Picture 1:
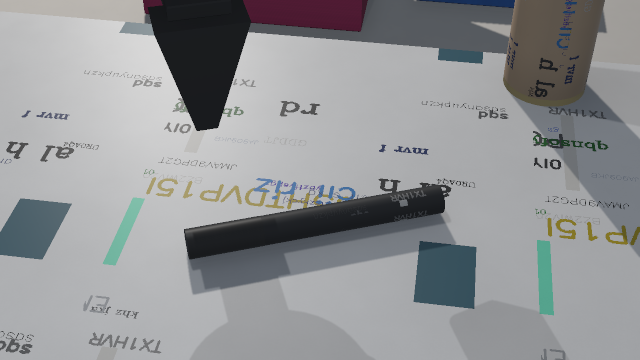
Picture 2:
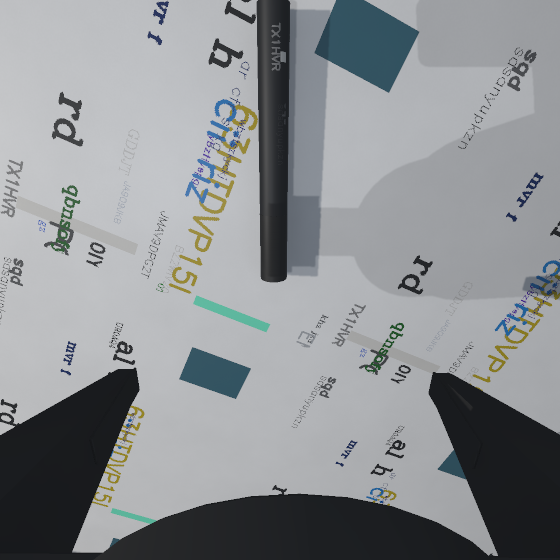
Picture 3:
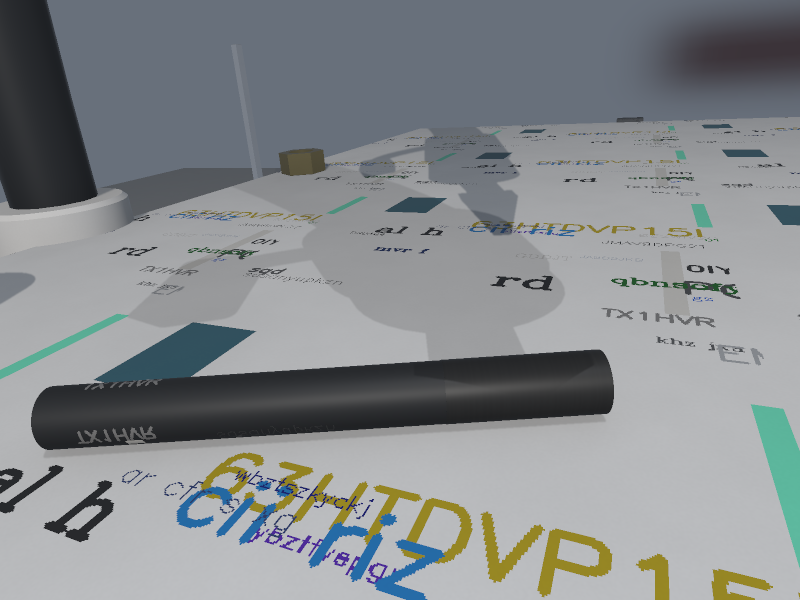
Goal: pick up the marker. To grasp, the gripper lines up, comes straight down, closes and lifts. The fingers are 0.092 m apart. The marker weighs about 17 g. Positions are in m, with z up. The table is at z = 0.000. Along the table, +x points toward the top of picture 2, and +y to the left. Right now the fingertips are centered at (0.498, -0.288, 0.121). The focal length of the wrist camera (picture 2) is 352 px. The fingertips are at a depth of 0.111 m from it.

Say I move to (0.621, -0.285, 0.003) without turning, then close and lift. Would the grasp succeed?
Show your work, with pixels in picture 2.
Open fingertips: (184, 22) and (369, 26)
Their height above the table: 0.003 m
Way in: clear.
The fingers overlap it by 0.013 m from their tips.
Width at the pads: 0.015 m
Once gripped, the pads press on it head-on.
Weight: about 17 g
Center of mass: (273, 159), 0.063 m horizontally from the middle of where it's gripped
The pads can hold that.
Answer: Yes.
